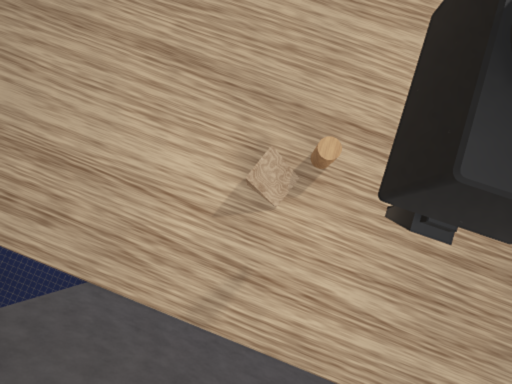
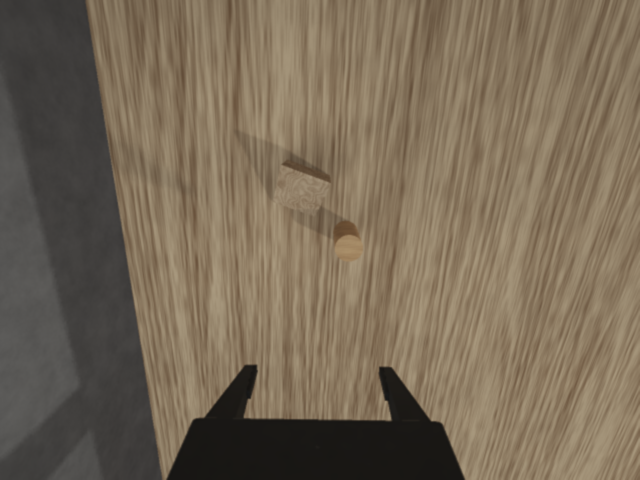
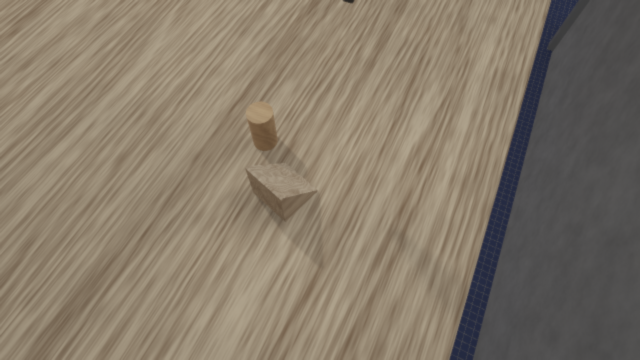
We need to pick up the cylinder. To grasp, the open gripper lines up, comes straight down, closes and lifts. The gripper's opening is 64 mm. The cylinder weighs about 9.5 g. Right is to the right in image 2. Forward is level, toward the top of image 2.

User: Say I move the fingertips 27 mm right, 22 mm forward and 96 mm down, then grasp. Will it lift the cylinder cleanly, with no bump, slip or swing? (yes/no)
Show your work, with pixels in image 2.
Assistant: Open fingertips: (312, 260) and (394, 261)
Their height above the table: 44 mm
Way in: clear.
Between the pads: nothing. They close 2 mm short of it.
Answer: no

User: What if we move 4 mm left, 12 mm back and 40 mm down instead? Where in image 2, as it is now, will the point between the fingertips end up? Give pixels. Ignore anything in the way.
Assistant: (313, 340)

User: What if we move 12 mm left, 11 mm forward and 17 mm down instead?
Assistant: (297, 332)

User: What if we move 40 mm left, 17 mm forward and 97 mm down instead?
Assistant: (269, 266)

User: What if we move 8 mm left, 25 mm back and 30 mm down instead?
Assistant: (306, 367)

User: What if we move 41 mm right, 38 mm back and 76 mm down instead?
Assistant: (371, 341)

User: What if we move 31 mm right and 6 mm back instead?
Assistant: (376, 378)

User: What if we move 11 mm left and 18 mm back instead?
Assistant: (298, 396)

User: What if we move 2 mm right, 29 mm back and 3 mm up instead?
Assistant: (321, 415)
